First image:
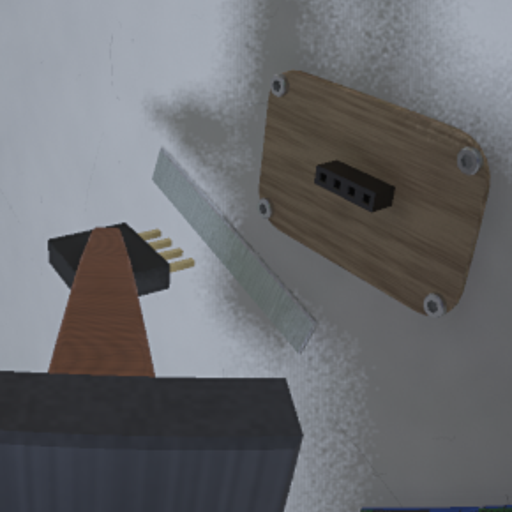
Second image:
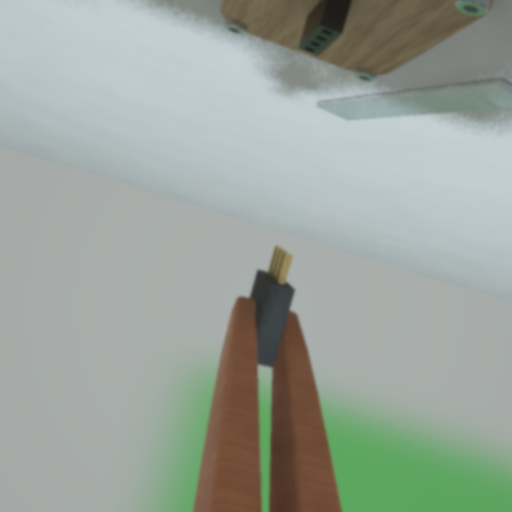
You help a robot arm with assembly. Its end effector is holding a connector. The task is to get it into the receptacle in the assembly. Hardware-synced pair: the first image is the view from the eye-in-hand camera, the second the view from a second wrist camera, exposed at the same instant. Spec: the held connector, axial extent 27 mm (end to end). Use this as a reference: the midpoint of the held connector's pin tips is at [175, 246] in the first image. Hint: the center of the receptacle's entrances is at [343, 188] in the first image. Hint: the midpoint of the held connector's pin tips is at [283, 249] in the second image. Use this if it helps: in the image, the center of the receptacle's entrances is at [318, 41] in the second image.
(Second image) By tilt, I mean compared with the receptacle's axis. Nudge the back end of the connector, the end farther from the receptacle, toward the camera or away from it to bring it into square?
Toward the camera

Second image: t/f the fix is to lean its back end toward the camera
true

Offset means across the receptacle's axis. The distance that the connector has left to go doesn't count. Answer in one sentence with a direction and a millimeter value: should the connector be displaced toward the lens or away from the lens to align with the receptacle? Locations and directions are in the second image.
It should be displaced 8 mm toward the lens.

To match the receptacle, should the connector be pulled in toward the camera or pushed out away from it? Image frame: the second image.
Pulled in

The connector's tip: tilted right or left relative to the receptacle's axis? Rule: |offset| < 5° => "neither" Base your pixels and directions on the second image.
neither

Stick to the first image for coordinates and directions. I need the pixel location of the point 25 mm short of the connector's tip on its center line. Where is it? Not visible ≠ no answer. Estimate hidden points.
[73, 271]

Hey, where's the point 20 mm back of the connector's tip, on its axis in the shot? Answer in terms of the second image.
[261, 327]

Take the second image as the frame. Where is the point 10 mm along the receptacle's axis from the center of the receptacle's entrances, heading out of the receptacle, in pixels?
[306, 84]

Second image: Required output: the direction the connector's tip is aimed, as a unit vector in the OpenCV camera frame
[0.27, -0.95, -0.15]

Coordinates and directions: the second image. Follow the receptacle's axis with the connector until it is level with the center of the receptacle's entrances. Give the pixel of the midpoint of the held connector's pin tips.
[340, 59]

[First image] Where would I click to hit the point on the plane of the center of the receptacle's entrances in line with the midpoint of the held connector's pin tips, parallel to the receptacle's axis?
[321, 204]
